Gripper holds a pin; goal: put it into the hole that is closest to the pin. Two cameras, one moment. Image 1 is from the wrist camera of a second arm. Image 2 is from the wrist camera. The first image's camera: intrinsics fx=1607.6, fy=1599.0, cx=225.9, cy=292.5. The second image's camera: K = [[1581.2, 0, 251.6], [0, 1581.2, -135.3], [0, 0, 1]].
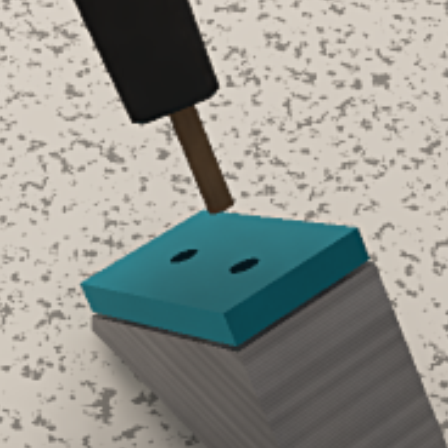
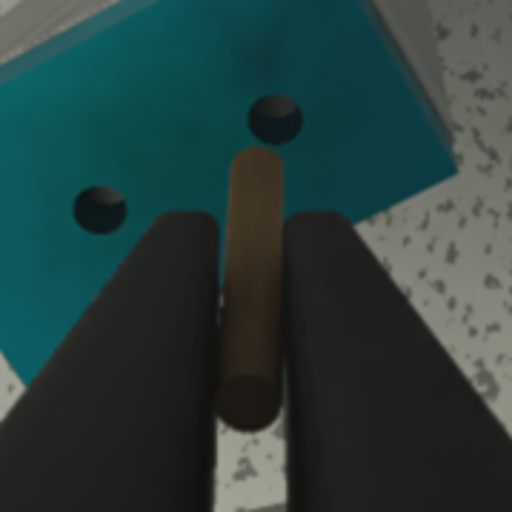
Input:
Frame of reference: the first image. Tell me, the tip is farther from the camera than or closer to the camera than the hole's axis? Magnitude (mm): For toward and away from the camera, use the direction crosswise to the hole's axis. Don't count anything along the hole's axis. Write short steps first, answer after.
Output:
The first image: tip at (221, 207), hole at (244, 265)
The second image: tip at (257, 170), hole at (274, 119)
Let g be the gap along the axis, d the offset away from the first image's camera, and s the offset to the right in the first image
s ≈ 0.1 mm
In the first image it looks 9.8 mm out along the axis: 0.94 g + 0.33 d = 9.8
In the second image it looks -1.5 mm across the axis (right is positive): -1.0 d - 0.01 s = -1.5
Solving: g = 9.9 mm, d = 1.5 mm
Answer: Farther, 1.5 mm
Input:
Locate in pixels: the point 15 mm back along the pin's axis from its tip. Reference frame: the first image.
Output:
(186, 121)
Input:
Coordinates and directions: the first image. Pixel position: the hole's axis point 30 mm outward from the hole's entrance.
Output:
(173, 93)
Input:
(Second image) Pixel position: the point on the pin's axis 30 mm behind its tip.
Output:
(249, 384)
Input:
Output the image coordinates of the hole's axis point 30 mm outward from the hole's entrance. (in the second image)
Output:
(277, 303)
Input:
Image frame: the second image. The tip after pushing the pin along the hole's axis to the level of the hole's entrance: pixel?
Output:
(257, 118)
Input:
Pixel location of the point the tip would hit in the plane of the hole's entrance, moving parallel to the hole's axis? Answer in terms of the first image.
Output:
(243, 262)
